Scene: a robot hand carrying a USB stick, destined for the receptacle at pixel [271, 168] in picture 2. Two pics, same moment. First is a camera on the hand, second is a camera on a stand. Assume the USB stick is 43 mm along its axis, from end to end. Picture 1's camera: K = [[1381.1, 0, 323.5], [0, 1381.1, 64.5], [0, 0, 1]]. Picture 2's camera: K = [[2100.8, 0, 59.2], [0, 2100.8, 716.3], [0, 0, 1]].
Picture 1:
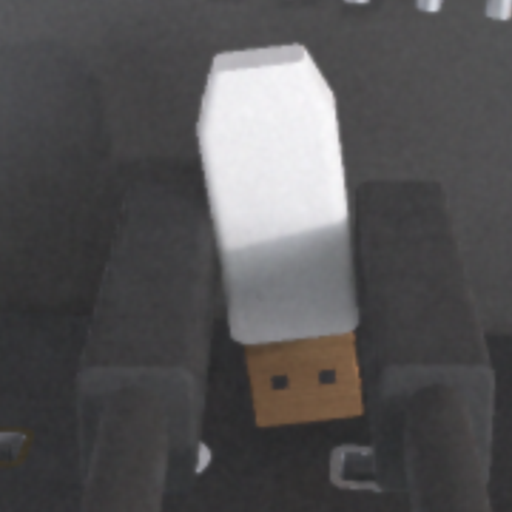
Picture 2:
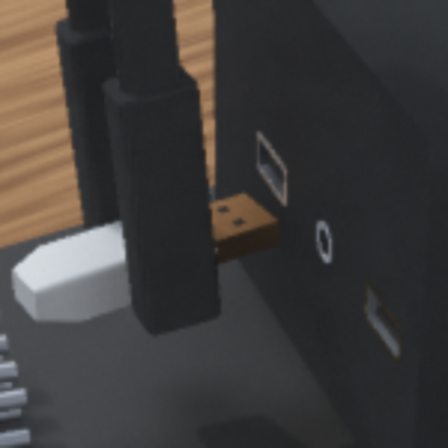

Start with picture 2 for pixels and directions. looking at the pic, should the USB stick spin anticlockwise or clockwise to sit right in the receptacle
clockwise

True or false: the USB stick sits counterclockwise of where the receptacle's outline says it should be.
True.

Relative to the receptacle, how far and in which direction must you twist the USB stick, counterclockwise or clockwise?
Twist it 4.1° clockwise.

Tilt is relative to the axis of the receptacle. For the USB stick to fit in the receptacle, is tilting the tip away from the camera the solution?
No

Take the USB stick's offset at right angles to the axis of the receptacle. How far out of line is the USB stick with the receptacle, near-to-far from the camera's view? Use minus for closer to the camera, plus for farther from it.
-7 mm

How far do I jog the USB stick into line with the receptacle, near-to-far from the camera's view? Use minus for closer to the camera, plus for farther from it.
+7 mm

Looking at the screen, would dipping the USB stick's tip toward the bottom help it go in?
Yes

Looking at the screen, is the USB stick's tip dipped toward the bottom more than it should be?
No

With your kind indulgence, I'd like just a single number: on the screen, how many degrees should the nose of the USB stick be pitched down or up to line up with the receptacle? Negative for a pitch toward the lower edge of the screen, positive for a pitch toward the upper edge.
-5.4°

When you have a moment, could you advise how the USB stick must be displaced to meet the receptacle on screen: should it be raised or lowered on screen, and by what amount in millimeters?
Raised, 8 mm
